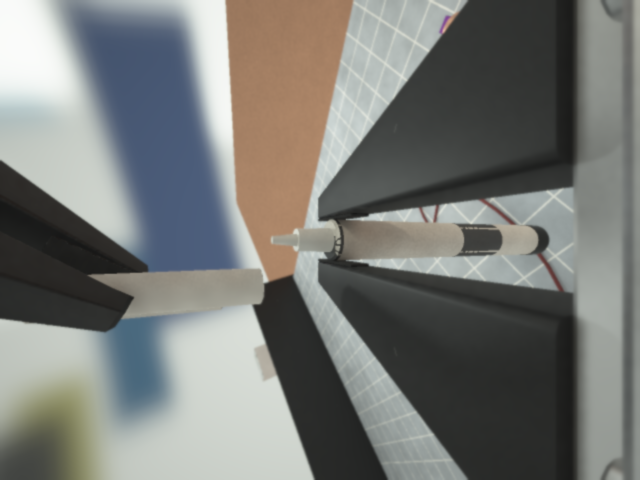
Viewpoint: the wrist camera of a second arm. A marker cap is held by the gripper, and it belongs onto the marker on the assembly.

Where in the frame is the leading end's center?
[260, 285]
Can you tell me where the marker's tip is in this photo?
[272, 240]
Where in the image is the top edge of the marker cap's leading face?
[260, 268]
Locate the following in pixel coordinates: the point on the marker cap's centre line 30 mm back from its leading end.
[139, 293]
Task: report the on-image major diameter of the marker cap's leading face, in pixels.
35 px
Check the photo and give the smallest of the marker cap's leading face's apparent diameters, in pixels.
7 px
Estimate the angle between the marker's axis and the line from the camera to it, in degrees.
77 deg
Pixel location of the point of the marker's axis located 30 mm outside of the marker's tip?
[139, 240]
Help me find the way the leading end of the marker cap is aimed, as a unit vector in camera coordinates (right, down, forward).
[0.92, 0.00, 0.39]
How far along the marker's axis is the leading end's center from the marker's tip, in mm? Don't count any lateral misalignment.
1.4 mm
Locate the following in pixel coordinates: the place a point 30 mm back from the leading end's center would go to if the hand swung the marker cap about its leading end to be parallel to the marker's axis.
[139, 293]
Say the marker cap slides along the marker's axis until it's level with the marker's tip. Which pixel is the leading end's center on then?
[265, 285]
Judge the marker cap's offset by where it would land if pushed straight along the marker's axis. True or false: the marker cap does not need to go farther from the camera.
True
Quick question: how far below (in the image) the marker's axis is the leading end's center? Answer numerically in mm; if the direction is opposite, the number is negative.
12.5
